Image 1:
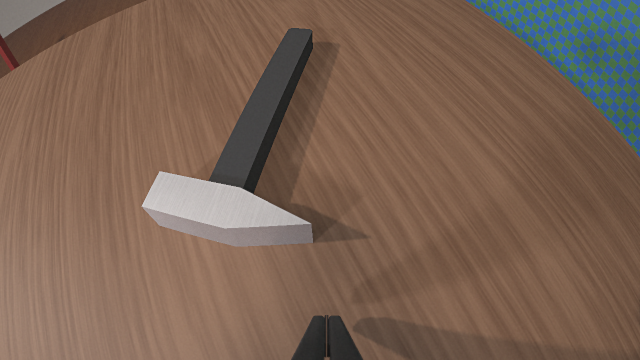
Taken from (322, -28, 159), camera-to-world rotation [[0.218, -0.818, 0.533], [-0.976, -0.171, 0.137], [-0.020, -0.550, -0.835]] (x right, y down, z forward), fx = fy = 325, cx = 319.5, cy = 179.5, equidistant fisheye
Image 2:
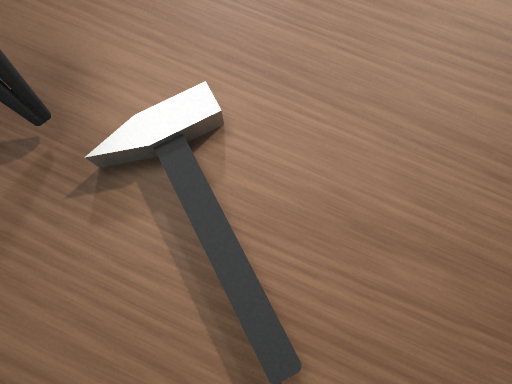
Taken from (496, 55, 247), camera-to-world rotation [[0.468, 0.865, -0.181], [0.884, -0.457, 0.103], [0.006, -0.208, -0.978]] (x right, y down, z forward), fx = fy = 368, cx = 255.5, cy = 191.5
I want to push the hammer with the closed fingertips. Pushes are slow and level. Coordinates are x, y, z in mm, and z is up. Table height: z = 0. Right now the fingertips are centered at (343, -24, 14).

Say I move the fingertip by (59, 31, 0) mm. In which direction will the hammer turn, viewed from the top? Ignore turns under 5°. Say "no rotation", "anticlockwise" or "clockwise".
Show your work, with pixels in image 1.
The push goes from (326, 321) to (292, 195).
In image 1, it goes mostly up.
The center of mass is at (220, 197).
The push's line passes right of the center of mass.
Pushing up, right of the center of mass, turns it counterclockwise.
Answer: anticlockwise
